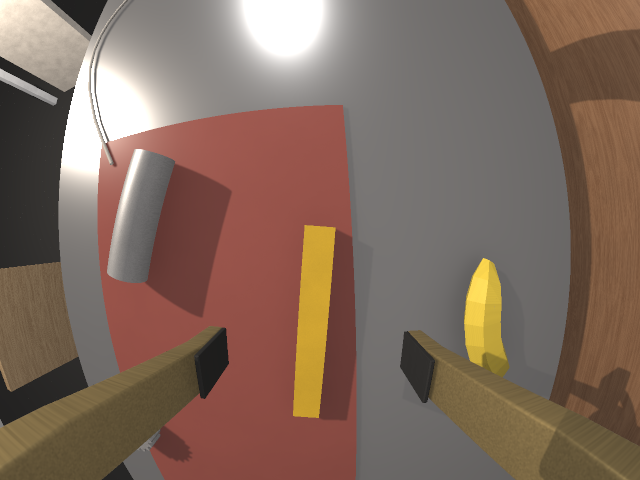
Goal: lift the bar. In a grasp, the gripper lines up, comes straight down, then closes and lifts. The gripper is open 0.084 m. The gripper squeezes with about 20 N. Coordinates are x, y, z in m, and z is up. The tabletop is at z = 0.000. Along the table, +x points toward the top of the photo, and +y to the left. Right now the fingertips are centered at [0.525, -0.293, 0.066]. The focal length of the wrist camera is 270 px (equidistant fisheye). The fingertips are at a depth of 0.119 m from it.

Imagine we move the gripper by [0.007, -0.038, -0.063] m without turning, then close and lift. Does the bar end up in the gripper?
No.
